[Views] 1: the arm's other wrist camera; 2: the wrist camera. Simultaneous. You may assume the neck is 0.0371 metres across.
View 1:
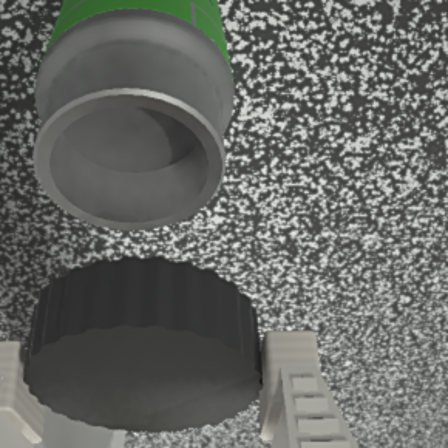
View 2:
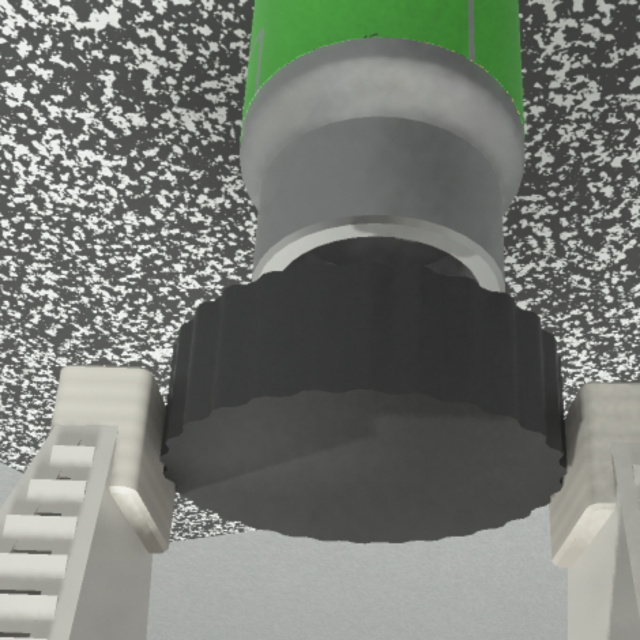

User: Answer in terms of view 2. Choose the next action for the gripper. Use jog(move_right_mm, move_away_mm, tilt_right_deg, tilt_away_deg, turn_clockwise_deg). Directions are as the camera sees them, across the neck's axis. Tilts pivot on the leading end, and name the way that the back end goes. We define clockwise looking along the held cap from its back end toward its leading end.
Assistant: jog(1.2, 20.2, 0, -1, 0)
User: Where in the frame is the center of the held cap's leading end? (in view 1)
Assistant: (145,328)
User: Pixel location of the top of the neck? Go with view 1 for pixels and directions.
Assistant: (128,170)
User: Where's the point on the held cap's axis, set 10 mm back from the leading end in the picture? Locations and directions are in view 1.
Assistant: (143,373)
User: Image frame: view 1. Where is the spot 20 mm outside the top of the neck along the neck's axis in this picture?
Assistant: (122,248)
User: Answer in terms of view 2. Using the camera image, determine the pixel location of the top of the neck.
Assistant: (377,302)
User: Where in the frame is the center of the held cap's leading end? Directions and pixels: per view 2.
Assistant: (366,375)
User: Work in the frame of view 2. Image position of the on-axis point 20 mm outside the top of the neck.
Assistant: (374,424)
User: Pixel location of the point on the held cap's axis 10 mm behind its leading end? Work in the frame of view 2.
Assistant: (363,454)
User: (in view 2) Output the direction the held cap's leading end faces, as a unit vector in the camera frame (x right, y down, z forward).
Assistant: [0.03, -0.93, 0.36]
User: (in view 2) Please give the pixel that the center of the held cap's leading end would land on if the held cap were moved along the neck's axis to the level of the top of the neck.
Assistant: (371,210)
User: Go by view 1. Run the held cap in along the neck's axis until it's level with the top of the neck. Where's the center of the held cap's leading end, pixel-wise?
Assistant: (148,237)
